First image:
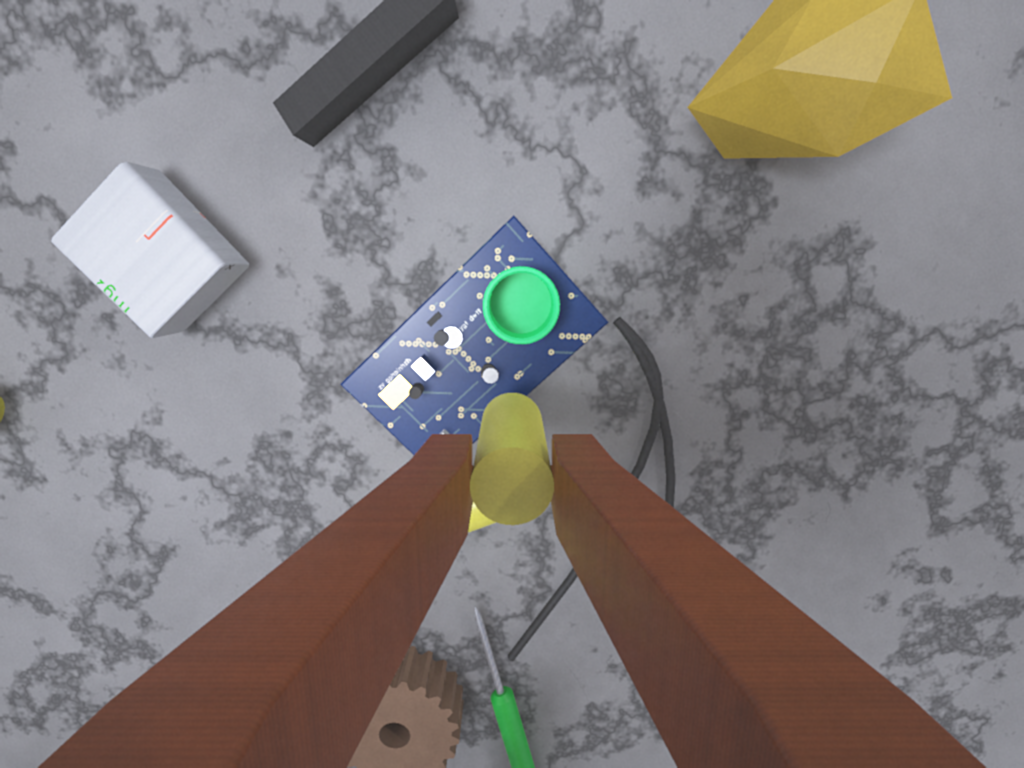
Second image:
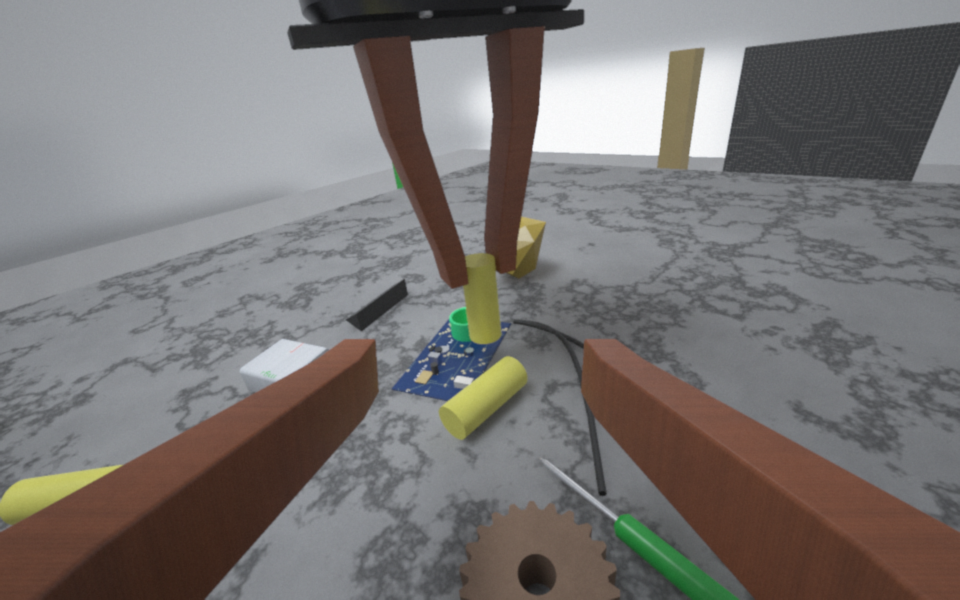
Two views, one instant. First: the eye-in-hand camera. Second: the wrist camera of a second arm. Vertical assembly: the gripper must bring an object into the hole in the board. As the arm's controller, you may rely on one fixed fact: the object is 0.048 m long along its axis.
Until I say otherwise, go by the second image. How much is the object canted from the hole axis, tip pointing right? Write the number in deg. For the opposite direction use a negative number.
0
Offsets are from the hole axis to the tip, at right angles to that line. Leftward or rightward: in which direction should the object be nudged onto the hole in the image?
Leftward
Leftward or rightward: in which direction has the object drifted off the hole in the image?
Rightward
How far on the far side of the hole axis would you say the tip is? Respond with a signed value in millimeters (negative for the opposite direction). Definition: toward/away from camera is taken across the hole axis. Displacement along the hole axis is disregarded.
-34.2
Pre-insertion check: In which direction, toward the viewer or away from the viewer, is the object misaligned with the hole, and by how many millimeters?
Toward the viewer, 34.2 mm
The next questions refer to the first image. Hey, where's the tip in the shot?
(511, 421)
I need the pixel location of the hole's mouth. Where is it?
(521, 306)
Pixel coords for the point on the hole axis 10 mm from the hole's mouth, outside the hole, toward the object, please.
(521, 309)
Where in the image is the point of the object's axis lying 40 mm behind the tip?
(511, 472)
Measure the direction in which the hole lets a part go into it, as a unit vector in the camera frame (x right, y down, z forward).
[0.00, -0.23, 0.97]
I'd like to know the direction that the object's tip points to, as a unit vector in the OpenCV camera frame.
[0.00, -0.23, 0.97]
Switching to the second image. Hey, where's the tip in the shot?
(485, 334)
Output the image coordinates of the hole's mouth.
(466, 315)
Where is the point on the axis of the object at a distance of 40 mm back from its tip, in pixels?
(478, 273)
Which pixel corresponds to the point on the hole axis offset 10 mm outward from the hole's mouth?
(464, 302)
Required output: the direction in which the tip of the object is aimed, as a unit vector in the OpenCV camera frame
[0.10, 0.87, 0.48]
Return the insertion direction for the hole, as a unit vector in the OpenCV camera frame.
[0.10, 0.87, 0.48]
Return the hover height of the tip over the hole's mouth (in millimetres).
5.3 mm
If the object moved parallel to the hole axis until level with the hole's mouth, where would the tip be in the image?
(486, 342)
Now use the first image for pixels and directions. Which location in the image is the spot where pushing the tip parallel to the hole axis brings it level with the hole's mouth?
(511, 416)
